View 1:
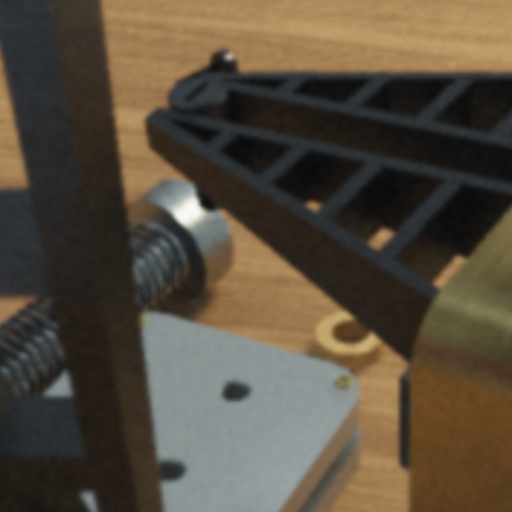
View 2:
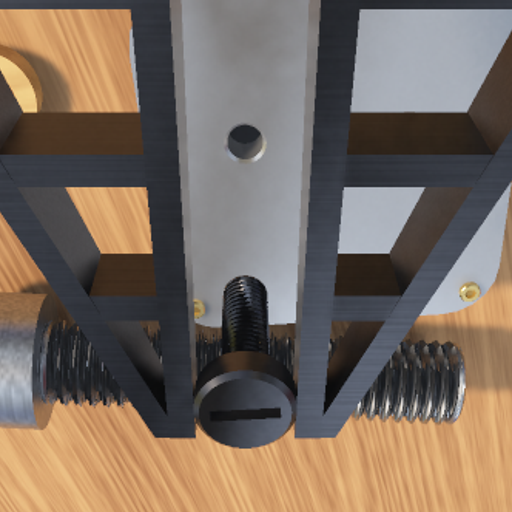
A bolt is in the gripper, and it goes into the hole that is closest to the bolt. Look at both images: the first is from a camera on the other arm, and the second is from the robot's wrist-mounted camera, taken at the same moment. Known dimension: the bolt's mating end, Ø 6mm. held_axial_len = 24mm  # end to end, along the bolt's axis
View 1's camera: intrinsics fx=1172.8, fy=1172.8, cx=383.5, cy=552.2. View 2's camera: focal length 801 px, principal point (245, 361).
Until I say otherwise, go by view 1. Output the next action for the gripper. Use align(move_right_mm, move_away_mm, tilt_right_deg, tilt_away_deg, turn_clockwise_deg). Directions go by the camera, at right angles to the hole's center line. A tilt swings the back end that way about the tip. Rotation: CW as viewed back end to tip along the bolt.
align(0.0, -0.3, 0, 0, 0)
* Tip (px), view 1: (210, 204)
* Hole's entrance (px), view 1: (234, 390)
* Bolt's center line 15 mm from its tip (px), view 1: (202, 136)
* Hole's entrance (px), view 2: (245, 143)
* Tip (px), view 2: (245, 293)
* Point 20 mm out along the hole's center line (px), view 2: (245, 193)
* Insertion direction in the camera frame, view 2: [0.00, -0.61, 0.79]
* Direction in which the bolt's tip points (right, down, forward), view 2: [0.00, -0.61, 0.79]
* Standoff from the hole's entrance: 49 mm
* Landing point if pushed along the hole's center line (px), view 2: (243, 144)
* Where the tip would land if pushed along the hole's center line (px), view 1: (235, 390)
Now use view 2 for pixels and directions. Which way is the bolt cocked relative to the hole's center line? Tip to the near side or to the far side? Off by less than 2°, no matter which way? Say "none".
none
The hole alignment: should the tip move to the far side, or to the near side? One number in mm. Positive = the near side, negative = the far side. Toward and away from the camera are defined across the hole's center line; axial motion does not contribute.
0
